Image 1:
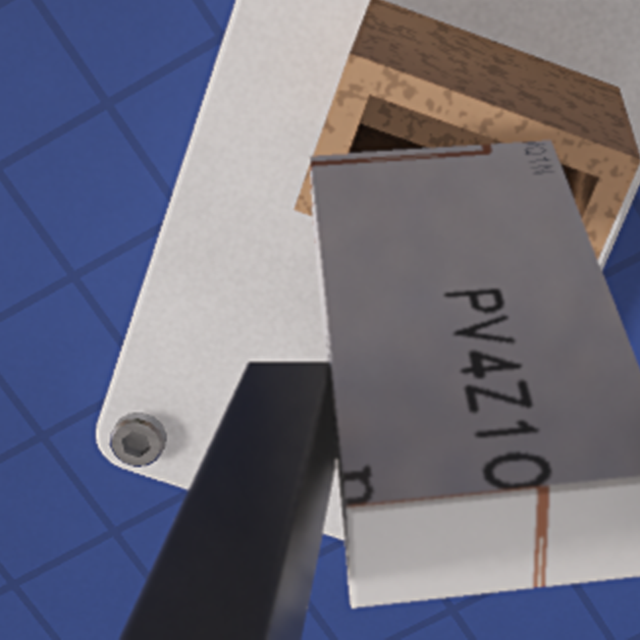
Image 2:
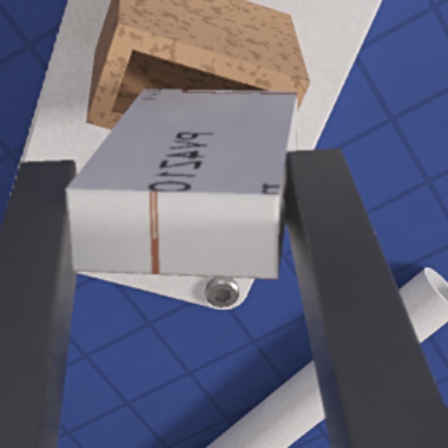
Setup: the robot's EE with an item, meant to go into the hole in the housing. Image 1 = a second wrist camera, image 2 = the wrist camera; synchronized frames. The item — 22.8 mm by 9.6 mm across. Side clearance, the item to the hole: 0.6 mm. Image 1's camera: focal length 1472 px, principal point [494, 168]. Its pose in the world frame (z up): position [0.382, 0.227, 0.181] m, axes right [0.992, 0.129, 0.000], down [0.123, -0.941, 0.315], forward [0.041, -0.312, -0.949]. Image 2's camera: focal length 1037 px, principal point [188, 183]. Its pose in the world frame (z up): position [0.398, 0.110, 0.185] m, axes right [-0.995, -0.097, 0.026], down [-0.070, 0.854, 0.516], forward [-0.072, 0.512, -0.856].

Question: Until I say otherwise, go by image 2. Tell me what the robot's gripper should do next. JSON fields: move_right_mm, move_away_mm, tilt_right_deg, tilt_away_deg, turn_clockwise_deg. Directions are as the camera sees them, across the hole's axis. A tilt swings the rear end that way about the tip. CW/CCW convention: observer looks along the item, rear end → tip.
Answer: {"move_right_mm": -3.2, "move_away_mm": -1.2, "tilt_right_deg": 8, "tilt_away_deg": 13, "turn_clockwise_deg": 21}
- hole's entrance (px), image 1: [466, 185]
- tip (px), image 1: [431, 189]
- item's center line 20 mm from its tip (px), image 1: [460, 313]
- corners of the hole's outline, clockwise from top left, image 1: [369, 94], [599, 177], [559, 272], [333, 192]
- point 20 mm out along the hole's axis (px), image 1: [462, 260]
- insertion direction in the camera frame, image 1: [0.00, -0.31, 0.95]
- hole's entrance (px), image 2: [197, 102]
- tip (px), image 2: [220, 121]
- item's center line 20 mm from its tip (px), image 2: [203, 160]
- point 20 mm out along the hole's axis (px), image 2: [202, 169]
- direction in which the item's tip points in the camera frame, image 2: [0.14, -0.32, 0.94]
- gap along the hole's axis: 4 mm
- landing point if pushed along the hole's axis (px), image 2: [218, 108]
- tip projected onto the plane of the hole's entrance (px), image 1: [433, 175]
